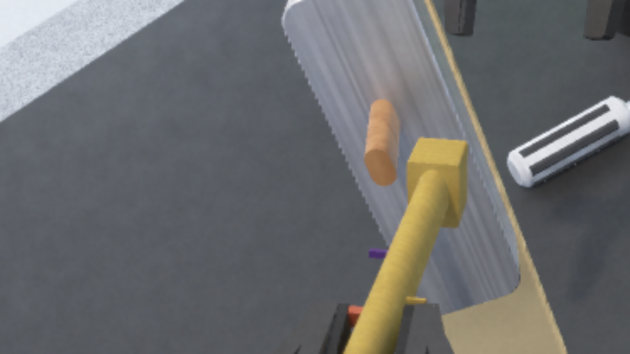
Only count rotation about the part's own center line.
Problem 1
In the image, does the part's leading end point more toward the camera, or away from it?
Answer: away
